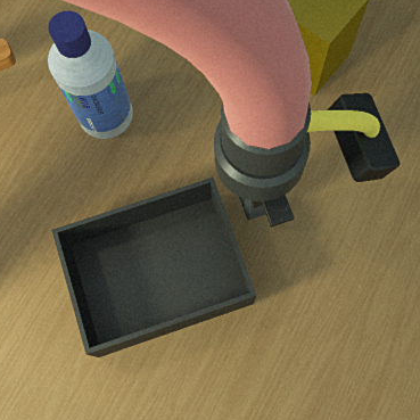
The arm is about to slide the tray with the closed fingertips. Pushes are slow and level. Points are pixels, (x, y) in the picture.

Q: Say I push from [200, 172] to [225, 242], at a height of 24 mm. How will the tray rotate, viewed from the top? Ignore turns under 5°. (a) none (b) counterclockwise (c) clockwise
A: c
